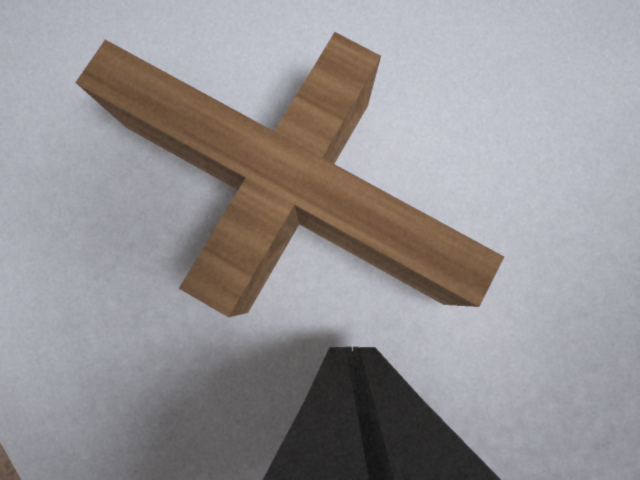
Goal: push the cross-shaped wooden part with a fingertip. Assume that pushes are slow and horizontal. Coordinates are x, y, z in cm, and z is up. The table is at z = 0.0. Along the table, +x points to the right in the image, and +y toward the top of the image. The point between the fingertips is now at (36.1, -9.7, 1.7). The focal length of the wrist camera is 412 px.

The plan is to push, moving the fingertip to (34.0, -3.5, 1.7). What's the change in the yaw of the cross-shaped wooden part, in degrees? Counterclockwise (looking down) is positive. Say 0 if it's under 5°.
0

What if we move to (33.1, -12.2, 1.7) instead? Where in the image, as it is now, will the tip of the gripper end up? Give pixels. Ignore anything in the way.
(246, 462)

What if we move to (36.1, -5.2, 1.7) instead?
(349, 222)

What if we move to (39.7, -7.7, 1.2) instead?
(462, 302)

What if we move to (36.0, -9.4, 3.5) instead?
(350, 371)
